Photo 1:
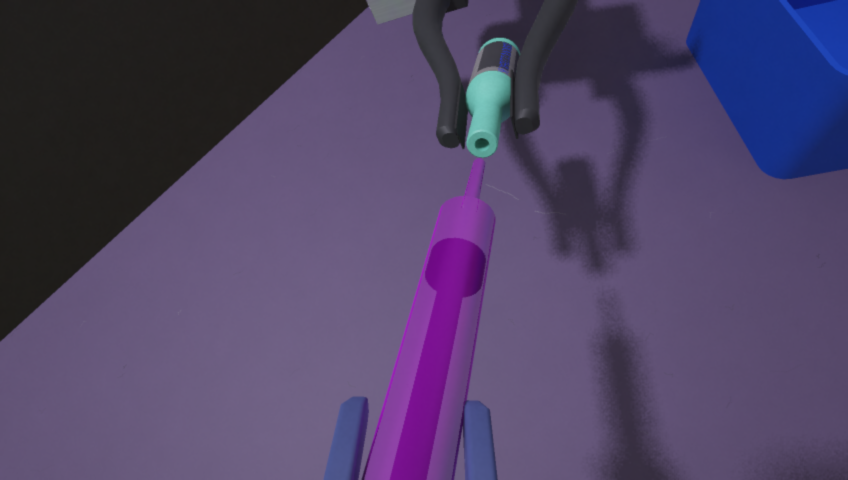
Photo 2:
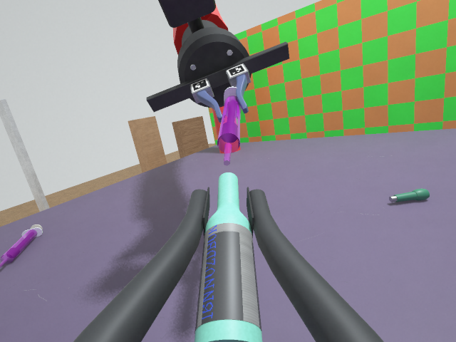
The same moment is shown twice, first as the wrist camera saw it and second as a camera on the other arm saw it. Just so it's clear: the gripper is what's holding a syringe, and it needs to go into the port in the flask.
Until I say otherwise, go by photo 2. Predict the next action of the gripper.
Tilt the syringe's tail end 2.7° left and 3.9° towards the camera, pivoting on its tip. Move the syringe 0.8 mm right and 1.0 mm away from the camera. Then push it straight in.
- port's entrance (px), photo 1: (481,144)
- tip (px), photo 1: (479,163)
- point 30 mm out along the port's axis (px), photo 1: (469,208)
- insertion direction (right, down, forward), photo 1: [0.19, -0.65, 0.74]
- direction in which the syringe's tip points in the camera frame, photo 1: [0.21, -0.70, 0.68]
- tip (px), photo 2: (226,162)
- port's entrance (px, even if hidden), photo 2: (228,179)
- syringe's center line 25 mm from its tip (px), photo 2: (228,140)
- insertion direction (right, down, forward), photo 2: [0.00, 0.60, -0.80]
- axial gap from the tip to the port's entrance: 11.8 mm
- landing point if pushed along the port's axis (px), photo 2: (226,177)
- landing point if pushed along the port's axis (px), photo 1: (483,141)
